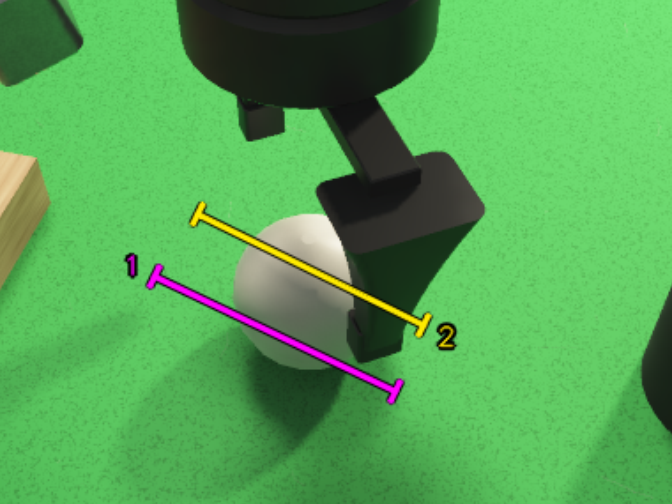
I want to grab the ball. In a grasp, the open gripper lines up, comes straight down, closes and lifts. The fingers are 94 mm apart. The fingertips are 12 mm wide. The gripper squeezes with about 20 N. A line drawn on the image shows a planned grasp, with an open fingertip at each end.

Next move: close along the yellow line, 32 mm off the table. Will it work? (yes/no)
yes
